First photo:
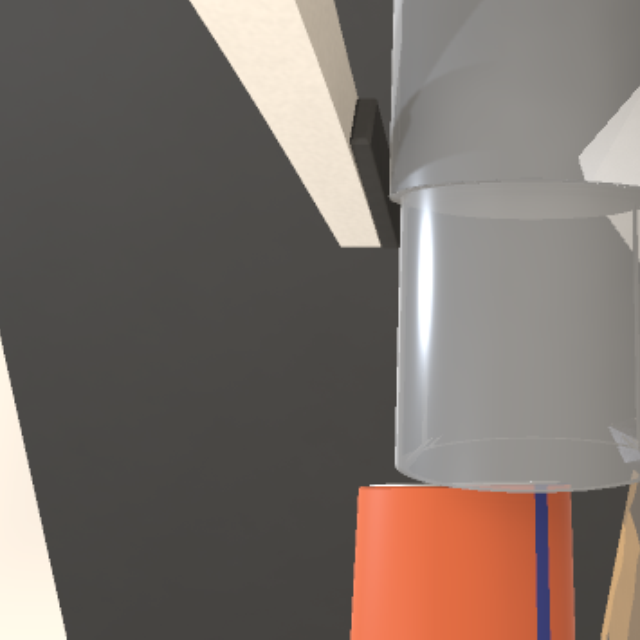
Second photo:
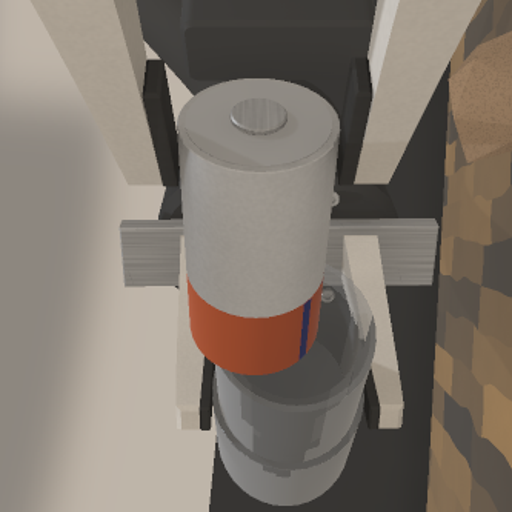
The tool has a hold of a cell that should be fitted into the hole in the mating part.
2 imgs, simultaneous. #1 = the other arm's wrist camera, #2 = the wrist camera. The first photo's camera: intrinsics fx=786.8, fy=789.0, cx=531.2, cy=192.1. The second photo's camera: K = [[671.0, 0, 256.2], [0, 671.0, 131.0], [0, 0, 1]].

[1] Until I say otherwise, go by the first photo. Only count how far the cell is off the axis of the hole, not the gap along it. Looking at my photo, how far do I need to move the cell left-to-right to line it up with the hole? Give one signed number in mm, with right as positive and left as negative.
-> +8.2 mm

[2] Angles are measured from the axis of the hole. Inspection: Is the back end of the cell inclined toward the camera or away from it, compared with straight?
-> The back end is inclined 12° toward the camera.
